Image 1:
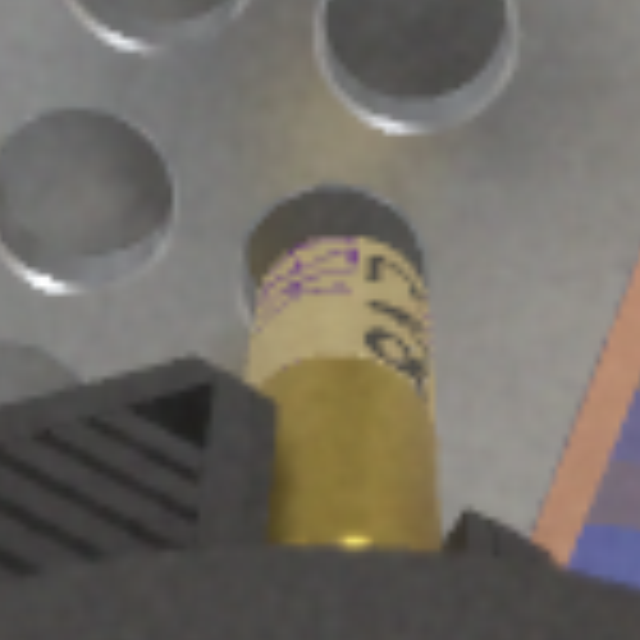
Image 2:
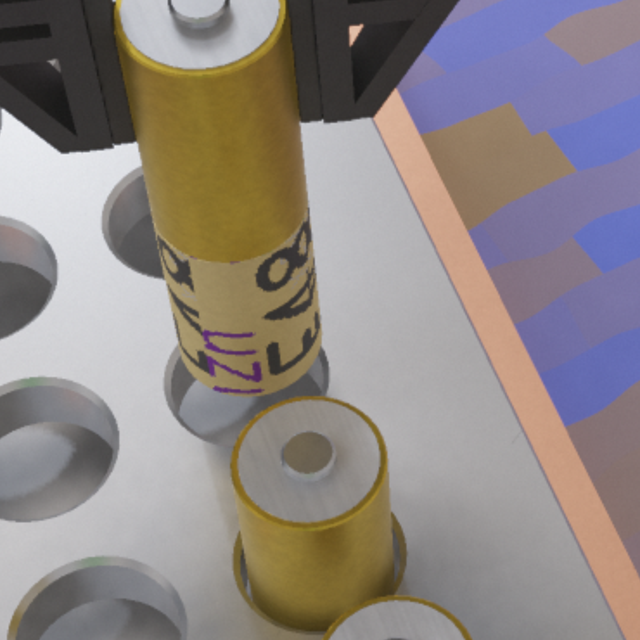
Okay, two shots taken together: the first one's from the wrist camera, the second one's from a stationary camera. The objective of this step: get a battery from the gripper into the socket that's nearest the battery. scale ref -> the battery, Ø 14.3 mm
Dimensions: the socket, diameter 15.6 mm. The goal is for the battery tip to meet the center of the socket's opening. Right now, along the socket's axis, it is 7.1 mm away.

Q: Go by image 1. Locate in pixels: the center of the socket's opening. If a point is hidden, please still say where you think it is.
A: (332, 278)

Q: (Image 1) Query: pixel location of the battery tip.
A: (342, 315)

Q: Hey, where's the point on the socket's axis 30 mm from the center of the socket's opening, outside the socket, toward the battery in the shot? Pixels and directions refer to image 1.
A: (328, 433)

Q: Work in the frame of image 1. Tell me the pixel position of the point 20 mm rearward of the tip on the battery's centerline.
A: (337, 423)

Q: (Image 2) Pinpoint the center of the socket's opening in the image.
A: (246, 377)

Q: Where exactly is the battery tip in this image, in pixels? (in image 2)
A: (251, 338)

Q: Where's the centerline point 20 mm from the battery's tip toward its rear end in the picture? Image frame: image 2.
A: (233, 221)

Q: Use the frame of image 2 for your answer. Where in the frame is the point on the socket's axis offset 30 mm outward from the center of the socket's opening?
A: (220, 201)

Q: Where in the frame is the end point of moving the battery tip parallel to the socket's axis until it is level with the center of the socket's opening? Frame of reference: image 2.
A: (256, 376)

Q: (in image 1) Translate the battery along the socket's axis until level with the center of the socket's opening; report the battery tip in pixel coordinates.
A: (343, 283)

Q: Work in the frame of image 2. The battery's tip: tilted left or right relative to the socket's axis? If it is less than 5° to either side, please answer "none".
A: none

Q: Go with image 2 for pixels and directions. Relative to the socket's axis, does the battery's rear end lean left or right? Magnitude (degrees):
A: 0°

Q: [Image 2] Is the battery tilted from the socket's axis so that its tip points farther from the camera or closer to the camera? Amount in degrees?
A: 1° farther

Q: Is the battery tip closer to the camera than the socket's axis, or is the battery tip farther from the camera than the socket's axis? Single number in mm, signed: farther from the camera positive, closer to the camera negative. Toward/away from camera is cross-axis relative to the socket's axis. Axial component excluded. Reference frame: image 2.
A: 0.0

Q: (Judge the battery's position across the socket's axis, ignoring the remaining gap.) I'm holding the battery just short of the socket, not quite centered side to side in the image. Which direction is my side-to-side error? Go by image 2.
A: Rightward.

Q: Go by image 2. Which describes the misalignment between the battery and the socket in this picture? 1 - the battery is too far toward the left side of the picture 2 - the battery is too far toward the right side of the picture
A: 2

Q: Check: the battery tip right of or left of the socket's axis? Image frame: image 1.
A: Right

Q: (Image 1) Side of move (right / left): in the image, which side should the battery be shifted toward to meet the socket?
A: Left
